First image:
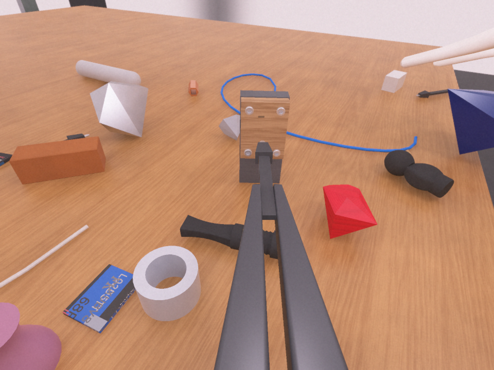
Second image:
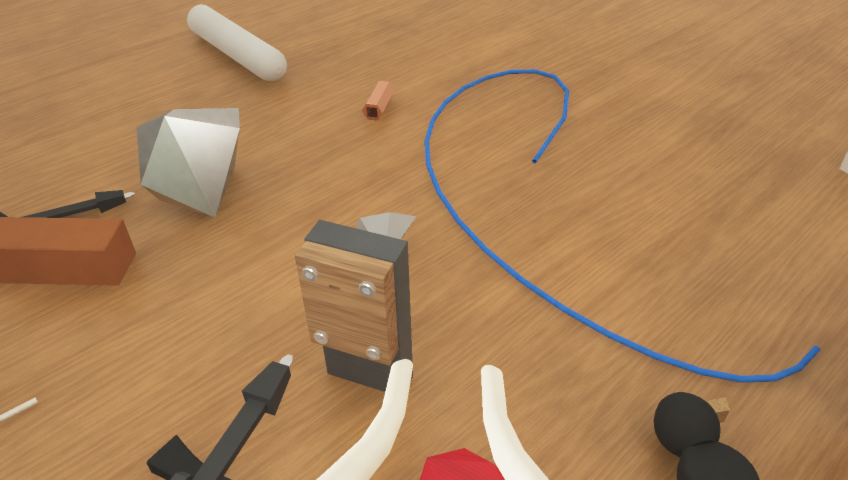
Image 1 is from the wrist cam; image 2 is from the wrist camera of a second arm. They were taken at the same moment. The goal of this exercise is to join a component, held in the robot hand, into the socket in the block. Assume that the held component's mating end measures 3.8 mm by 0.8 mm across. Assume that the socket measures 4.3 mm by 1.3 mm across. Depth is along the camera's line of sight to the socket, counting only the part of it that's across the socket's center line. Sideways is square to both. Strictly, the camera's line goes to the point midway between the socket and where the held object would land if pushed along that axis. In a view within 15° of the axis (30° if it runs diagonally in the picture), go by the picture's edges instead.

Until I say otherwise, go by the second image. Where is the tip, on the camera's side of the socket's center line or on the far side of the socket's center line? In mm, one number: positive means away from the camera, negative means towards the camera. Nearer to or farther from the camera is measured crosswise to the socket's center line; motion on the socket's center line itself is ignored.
1.7

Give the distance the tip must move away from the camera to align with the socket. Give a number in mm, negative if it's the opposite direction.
-1.7

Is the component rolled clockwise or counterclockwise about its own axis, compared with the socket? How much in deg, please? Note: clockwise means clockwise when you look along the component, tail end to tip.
Can't tell exactly from this view: probably between 23 deg clockwise and 11 deg counterclockwise. I'd look again from closer, or from another side.

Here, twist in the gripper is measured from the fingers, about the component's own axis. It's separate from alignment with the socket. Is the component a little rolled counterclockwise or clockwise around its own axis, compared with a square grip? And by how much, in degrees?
Hard to tell from this view: somewhere between 17 deg clockwise and 18 deg counterclockwise. I'd look again from closer, or from another side.

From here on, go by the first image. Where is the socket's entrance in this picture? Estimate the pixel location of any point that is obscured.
[261, 116]

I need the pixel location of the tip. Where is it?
[262, 140]

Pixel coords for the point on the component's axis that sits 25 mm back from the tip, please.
[264, 164]

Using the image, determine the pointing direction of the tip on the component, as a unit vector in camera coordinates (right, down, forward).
[0.00, -0.62, 0.78]

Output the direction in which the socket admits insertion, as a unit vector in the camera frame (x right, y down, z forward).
[0.00, -0.62, 0.78]

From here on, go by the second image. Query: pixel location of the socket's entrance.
[334, 287]

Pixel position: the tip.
[290, 355]

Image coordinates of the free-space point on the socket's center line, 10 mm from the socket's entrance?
[320, 308]

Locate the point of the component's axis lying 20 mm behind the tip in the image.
[255, 407]

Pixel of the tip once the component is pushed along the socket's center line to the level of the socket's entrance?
[334, 290]

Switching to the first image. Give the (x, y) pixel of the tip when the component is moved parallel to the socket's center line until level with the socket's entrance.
[260, 119]

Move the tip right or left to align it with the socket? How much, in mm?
0.7 mm right

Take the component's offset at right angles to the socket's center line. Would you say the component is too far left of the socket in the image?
Yes

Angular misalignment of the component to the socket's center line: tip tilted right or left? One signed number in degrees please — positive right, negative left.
0
